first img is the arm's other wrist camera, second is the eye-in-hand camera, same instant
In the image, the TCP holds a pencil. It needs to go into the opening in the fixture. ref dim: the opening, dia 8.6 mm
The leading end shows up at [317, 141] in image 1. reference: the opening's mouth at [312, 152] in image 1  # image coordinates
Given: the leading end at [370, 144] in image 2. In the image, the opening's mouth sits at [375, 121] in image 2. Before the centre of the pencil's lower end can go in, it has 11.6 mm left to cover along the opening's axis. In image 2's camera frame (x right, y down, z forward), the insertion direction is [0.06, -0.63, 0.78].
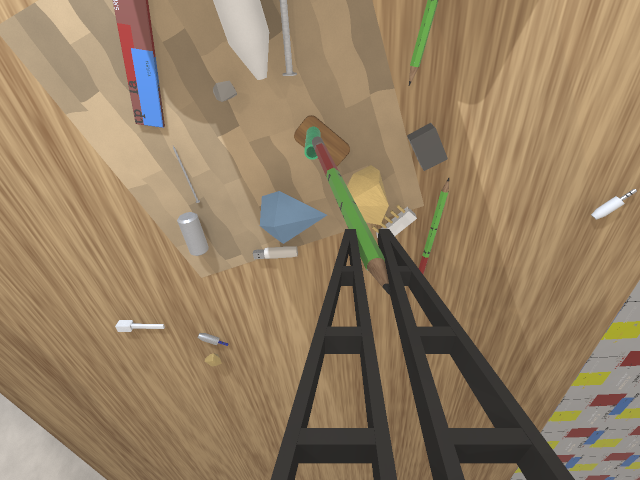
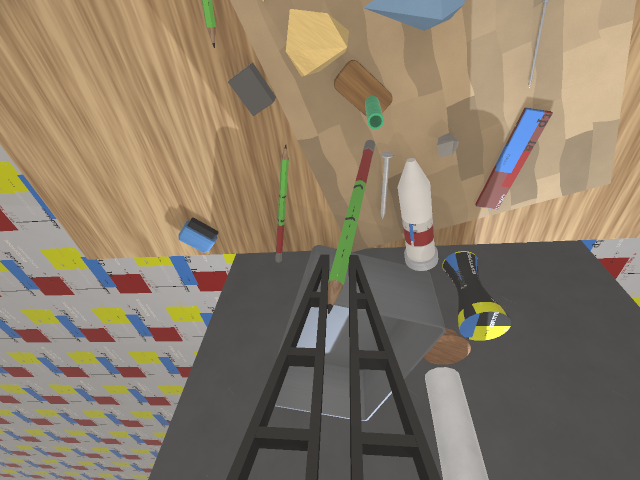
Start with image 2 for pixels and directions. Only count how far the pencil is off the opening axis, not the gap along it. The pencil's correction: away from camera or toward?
Toward the camera.
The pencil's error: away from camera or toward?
Away from the camera.
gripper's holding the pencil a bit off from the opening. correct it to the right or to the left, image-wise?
to the right
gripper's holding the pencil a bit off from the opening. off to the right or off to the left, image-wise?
to the left
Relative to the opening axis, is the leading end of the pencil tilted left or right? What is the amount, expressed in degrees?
Right, 9°
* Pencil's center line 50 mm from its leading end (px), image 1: [330, 170]
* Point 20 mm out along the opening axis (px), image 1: [311, 163]
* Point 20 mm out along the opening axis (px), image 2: [377, 132]
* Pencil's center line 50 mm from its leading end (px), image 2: [361, 180]
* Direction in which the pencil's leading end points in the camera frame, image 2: [0.22, -0.63, 0.74]
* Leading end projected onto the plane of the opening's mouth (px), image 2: [369, 137]
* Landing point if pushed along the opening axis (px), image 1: [317, 135]
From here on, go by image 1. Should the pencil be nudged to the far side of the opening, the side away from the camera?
Yes
